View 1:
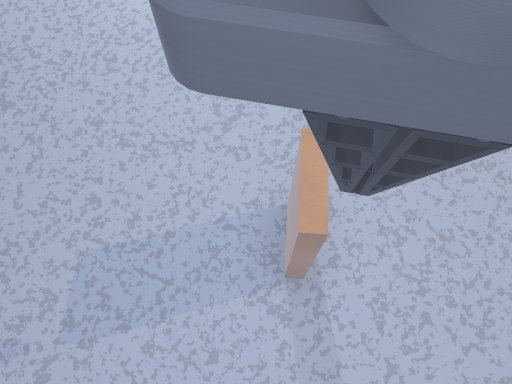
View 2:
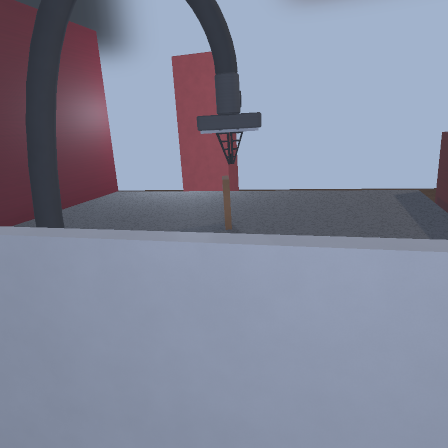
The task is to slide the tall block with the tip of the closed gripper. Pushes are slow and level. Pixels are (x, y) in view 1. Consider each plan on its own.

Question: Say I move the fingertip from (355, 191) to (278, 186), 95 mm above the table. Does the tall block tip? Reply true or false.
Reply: true

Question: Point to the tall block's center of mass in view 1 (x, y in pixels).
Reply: (303, 214)

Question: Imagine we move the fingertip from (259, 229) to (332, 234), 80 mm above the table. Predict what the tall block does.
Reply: It starts to tip over.
